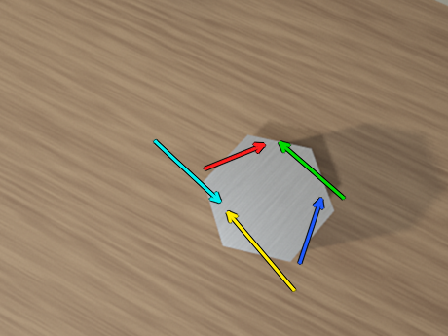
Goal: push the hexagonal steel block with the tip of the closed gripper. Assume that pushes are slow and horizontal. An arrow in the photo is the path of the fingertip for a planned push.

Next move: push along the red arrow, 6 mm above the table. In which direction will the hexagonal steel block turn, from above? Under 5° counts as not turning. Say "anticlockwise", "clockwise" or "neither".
clockwise
